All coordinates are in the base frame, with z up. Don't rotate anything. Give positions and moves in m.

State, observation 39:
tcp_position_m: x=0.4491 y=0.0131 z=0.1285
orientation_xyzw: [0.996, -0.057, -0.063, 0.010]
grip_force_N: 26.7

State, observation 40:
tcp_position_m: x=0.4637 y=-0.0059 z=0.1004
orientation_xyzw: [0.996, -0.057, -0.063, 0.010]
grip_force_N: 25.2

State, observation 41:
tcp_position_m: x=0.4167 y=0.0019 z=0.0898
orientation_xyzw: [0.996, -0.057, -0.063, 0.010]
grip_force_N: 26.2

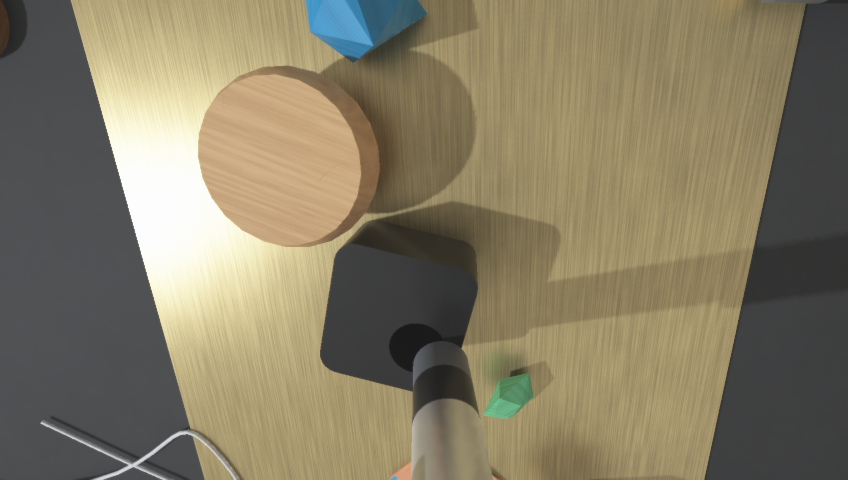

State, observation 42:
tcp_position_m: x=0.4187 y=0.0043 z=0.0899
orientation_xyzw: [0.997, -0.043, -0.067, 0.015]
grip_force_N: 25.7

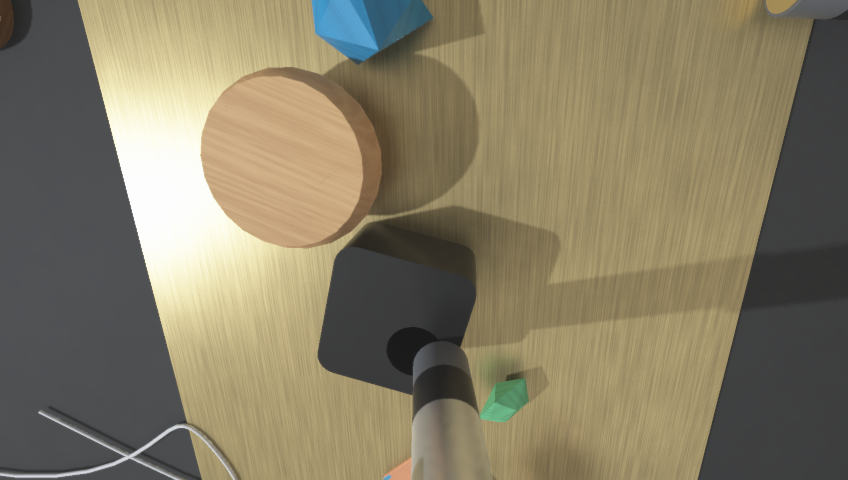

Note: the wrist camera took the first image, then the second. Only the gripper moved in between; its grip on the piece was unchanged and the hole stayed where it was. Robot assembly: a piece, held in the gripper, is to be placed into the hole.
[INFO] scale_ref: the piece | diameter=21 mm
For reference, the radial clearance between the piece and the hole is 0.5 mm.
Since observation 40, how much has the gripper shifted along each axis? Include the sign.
x=-0.0450 y=0.0102 z=-0.0105
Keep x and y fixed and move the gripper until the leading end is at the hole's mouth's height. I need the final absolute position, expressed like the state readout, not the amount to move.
x=0.4187 y=0.0043 z=0.0885
